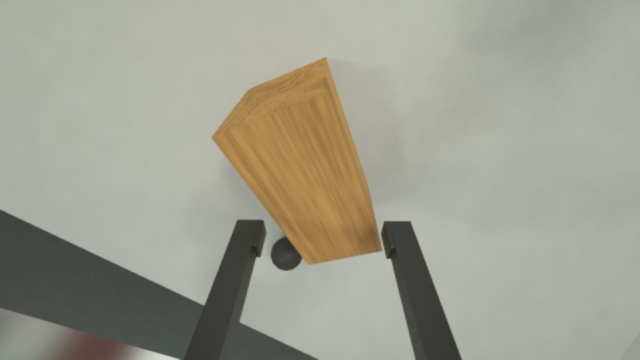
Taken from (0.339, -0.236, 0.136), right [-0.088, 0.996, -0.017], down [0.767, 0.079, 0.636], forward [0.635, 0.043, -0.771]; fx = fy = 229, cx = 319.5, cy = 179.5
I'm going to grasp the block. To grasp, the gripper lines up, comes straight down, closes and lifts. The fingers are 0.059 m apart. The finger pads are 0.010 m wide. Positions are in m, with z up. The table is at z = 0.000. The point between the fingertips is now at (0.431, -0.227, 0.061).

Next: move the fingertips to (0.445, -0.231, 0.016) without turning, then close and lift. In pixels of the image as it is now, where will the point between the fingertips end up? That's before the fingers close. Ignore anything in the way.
(316, 187)

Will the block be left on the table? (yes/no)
yes

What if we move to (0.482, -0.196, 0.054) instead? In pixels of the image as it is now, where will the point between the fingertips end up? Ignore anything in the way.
(362, 269)

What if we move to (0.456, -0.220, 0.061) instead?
(331, 255)

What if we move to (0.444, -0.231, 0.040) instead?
(315, 212)
